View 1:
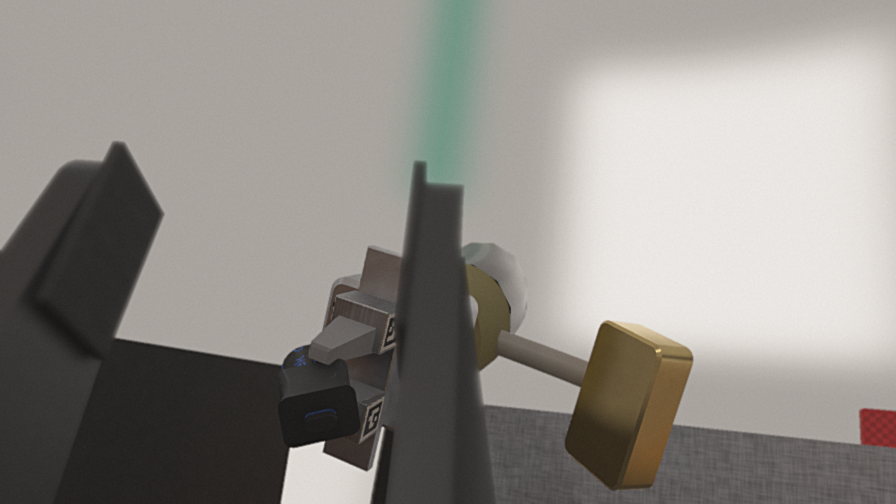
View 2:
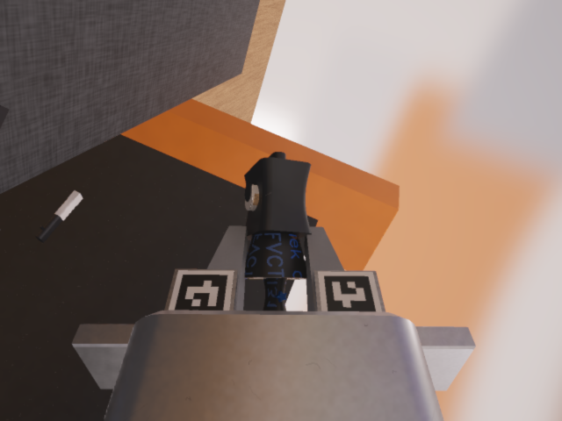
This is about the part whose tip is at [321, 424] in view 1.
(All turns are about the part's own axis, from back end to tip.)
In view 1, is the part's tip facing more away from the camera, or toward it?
toward
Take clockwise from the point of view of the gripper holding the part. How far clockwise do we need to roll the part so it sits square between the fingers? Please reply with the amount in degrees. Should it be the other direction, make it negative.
-20
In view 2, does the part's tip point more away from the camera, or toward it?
away
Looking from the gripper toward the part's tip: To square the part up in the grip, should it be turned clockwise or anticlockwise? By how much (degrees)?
20 degrees anticlockwise
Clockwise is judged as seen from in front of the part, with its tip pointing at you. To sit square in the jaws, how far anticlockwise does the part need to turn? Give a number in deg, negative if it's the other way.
-20
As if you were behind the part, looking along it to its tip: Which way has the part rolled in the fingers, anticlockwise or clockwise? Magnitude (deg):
20 degrees clockwise
